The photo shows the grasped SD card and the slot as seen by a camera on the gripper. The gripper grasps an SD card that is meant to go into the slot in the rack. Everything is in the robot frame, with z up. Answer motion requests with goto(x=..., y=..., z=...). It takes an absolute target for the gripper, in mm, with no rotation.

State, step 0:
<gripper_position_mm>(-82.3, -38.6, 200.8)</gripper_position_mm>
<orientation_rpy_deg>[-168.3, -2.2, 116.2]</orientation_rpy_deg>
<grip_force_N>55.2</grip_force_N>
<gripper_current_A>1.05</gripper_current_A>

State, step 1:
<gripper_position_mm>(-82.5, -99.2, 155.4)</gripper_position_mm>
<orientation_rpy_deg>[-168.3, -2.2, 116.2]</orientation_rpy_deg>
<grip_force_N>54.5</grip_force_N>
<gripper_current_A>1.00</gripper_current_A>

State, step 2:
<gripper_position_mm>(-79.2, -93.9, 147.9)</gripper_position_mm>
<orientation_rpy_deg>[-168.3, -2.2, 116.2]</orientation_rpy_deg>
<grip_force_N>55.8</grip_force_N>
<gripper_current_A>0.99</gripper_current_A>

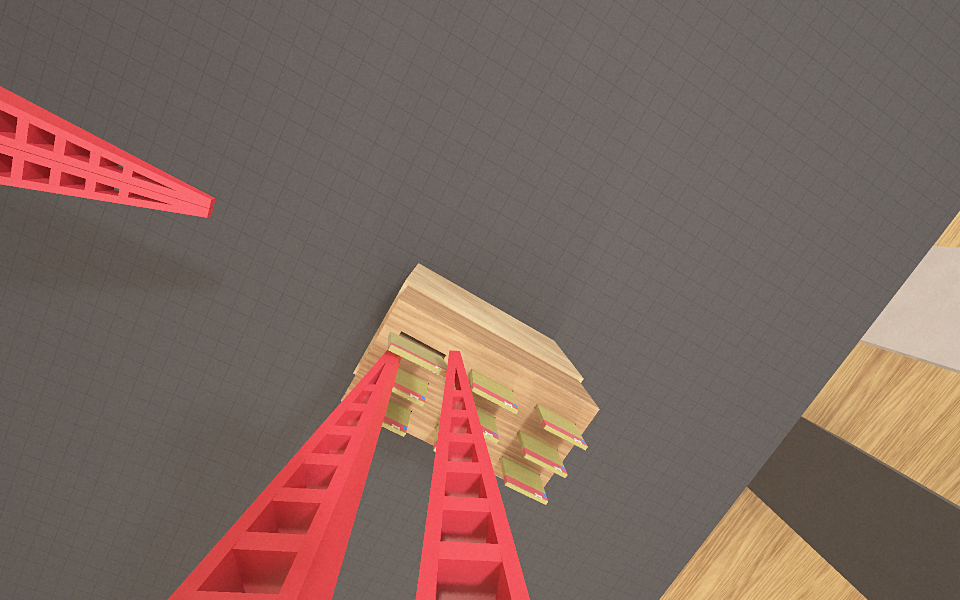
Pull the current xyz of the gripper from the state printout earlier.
(-79.2, -93.9, 147.9)
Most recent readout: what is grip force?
55.8 N
